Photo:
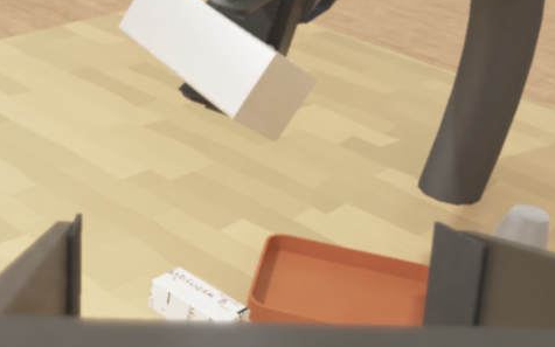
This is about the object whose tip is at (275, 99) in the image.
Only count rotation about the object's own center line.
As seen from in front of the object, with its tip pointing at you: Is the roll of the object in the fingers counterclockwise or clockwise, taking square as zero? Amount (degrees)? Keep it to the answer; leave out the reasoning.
Clockwise, 22°

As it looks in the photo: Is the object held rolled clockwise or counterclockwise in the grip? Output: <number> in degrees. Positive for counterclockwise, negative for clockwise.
-22

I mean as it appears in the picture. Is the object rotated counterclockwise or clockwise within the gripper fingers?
Clockwise

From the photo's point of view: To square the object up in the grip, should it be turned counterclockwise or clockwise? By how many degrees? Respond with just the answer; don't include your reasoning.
Counterclockwise, 22°
